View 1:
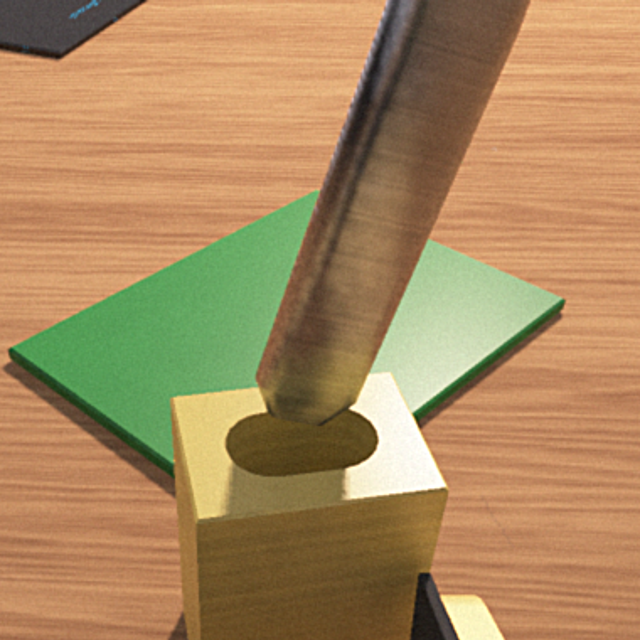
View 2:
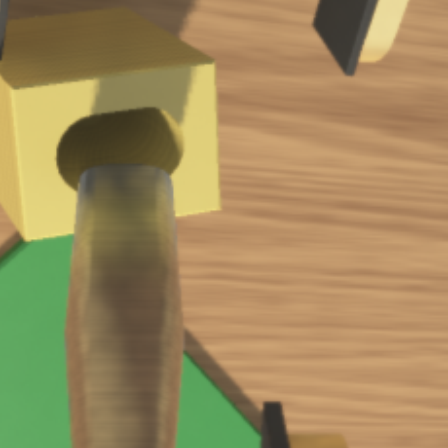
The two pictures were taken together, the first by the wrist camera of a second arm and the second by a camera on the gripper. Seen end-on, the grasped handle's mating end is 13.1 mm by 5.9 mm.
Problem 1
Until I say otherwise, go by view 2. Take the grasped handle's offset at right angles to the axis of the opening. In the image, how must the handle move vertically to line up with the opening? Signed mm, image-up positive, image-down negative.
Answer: +3.2 mm
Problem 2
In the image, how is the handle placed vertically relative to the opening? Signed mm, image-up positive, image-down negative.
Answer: -3.2 mm
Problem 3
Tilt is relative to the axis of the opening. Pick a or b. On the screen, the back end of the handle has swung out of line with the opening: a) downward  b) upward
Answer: a
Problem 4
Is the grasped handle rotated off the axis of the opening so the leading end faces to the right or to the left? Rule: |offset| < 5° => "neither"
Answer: Right
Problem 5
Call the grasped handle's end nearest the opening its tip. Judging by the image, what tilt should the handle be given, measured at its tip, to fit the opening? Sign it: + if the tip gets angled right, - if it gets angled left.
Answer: -17°
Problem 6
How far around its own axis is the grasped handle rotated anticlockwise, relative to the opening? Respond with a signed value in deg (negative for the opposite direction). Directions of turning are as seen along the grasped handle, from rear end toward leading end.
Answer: -3
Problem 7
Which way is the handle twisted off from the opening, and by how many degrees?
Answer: Clockwise, 3°
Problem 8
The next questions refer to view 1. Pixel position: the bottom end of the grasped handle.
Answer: (296, 414)
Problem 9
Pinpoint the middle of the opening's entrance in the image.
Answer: (302, 439)
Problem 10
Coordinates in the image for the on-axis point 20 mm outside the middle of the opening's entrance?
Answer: (312, 300)
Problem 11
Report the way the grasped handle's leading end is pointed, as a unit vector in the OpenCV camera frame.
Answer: [-0.27, 0.76, 0.59]
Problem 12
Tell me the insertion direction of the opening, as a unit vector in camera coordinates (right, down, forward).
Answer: [0.01, 0.71, 0.70]
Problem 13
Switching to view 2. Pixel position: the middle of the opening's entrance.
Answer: (121, 151)
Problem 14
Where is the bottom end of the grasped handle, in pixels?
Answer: (125, 175)
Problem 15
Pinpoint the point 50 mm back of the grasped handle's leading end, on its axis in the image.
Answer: (124, 352)
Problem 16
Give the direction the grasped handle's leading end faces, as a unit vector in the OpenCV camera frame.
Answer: [-0.02, -0.44, 0.90]
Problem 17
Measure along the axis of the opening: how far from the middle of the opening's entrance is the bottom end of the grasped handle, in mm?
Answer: 1.3 mm
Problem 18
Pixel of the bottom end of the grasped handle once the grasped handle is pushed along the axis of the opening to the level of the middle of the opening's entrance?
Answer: (122, 172)
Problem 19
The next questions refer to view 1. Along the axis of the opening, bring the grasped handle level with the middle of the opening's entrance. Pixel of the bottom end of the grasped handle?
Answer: (295, 422)
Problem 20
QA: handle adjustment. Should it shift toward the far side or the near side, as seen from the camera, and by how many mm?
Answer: Near side, 3.1 mm
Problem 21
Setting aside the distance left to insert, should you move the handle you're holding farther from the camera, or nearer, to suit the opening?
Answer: Nearer
